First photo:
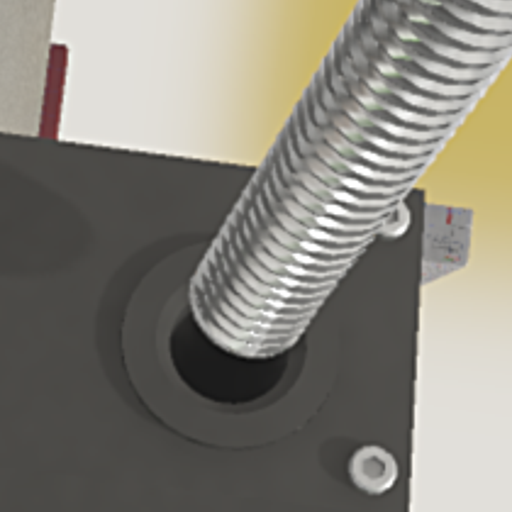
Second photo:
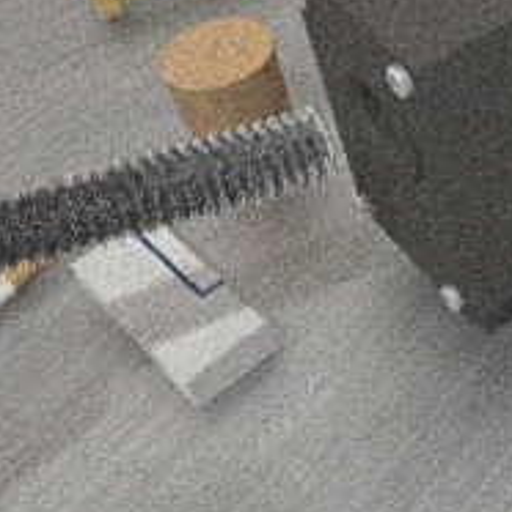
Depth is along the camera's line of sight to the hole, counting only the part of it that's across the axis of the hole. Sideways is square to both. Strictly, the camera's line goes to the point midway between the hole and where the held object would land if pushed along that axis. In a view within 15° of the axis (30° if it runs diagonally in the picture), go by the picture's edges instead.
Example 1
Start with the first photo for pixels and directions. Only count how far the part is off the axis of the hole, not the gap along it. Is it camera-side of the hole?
No.

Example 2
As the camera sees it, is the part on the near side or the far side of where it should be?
the far side

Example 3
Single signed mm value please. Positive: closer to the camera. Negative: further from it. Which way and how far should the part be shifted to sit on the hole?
1.0

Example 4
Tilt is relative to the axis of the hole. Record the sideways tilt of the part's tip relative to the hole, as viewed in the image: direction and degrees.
Left, 7°

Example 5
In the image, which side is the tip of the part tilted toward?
Left

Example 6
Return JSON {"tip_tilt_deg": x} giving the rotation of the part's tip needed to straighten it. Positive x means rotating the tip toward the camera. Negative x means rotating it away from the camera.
{"tip_tilt_deg": -10}
